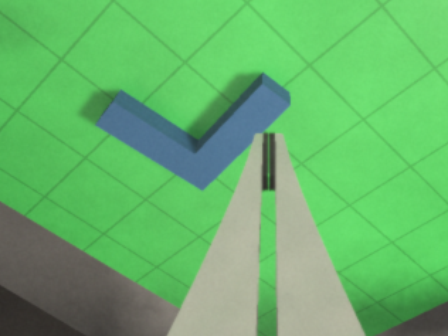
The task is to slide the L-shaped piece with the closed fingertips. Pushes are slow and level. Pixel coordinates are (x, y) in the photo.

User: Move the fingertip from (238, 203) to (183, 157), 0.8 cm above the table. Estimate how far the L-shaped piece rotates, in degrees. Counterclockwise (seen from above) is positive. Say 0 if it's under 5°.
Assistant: -24
